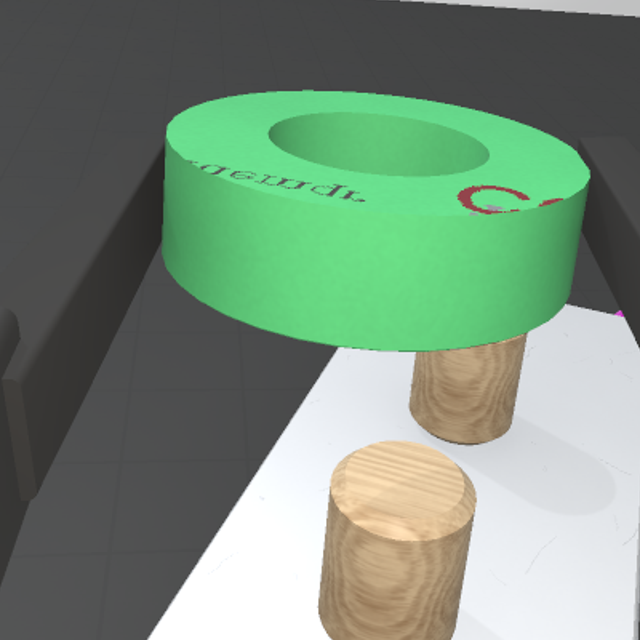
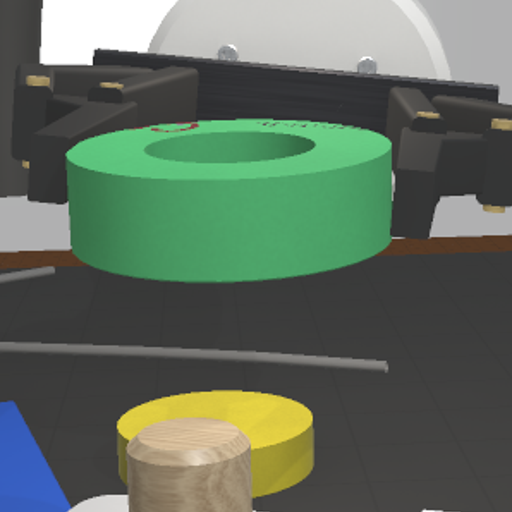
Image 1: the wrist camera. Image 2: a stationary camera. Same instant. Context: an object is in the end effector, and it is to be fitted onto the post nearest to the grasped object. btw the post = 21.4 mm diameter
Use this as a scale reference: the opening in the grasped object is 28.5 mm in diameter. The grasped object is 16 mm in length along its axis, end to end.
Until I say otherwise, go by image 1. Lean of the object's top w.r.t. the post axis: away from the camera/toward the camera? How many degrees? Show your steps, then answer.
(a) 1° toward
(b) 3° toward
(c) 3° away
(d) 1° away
If it were straight, the object would be seen about 65° from end-on
It's seen about 68° from end-on
Its top leans 68 - 65 = 3° away from the camera, so its lower end points toward the camera
Answer: c

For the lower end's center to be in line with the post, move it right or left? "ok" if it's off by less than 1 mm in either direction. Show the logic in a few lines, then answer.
Lower end at (367, 255), post at (404, 477)
Gap along the axis ≈ 34.4 mm
Pushed straight on, it lands at (344, 468)
Its miss has a component of 60.9 px left
Scale that way ≈ 6.9 px/mm
Offset = 60.9 / 6.9 = 8.8 mm
Answer: Right
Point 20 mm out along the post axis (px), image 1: (420, 357)
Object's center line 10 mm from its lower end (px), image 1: (374, 184)
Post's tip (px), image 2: (188, 433)
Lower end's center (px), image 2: (233, 239)
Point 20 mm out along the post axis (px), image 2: (184, 320)
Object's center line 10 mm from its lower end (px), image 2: (231, 180)
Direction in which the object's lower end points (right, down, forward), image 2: [0.02, 0.98, 0.21]
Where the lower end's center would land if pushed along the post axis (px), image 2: (238, 435)
